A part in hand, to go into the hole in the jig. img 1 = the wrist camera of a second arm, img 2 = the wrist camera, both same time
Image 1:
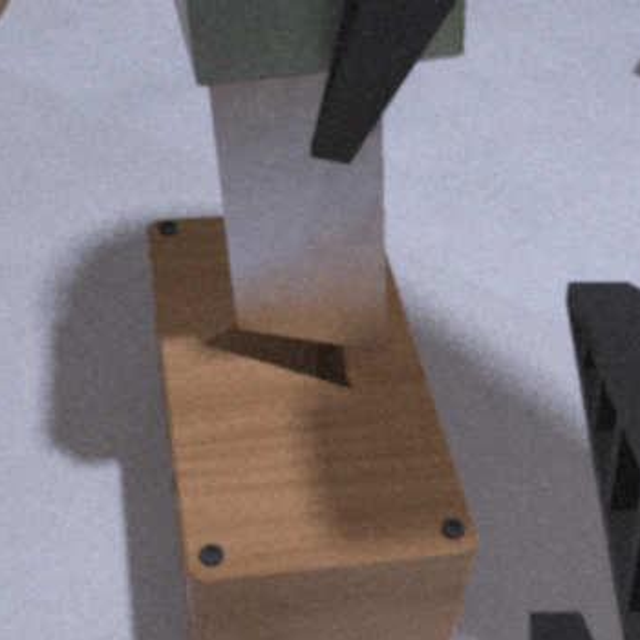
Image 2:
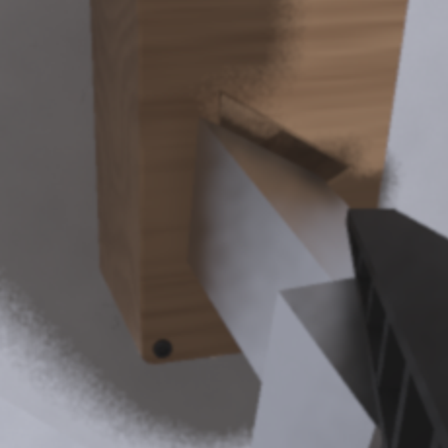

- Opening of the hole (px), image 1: (291, 334)
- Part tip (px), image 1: (326, 320)
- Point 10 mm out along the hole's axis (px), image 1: (292, 303)
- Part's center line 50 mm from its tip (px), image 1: (314, 124)
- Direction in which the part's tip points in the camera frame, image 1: [0.04, 0.75, 0.66]
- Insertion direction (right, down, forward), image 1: [-0.07, 0.63, 0.77]
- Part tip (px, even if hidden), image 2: (234, 185)
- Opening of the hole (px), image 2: (264, 176)
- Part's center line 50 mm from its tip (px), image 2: (333, 312)
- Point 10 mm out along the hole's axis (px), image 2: (279, 190)
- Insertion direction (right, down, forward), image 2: [-0.27, -0.51, 0.82]
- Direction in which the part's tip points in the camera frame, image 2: [-0.34, -0.65, 0.68]
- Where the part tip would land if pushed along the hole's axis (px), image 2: (229, 180)
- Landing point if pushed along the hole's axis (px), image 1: (325, 330)

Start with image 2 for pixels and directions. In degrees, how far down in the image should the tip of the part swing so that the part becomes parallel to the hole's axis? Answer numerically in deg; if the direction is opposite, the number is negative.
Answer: 11

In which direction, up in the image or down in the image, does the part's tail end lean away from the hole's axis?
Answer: Down

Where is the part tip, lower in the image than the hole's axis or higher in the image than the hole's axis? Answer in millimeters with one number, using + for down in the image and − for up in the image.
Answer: 0.2

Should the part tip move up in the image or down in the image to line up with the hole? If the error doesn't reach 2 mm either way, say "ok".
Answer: ok

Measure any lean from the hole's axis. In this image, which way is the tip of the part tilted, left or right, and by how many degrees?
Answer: Left, 4 degrees

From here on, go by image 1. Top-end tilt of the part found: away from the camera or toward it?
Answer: The top end is tilted 9° away from the camera.

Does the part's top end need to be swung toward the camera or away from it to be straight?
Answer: The top end needs to be swung toward the camera.
